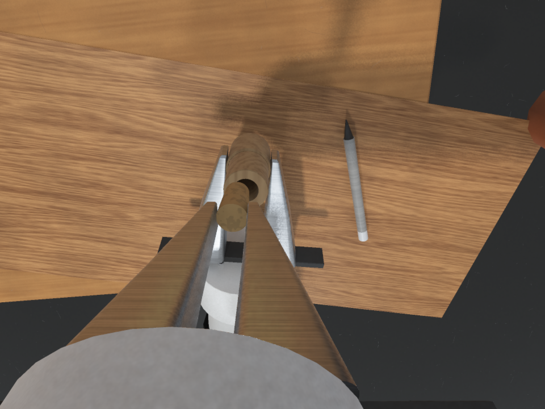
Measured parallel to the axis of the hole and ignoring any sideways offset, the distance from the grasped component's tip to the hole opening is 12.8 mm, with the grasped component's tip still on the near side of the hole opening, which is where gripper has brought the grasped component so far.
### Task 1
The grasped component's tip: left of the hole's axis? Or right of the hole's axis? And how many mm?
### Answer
4 mm left
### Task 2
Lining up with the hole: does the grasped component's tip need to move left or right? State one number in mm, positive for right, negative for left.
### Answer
+4
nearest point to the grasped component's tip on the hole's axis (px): [244, 201]
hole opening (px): [245, 190]
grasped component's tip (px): [237, 192]
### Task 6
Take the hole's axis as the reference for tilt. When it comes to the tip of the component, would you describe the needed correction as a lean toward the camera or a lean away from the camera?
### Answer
Toward
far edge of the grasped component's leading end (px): [235, 203]
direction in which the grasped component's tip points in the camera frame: [0.00, -0.45, 0.89]
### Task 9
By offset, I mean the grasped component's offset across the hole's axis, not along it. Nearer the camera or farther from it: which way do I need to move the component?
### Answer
Farther from it.
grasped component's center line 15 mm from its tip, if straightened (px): [235, 206]
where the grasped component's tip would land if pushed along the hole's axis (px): [239, 182]
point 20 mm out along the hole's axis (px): [243, 208]
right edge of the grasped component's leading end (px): [249, 194]
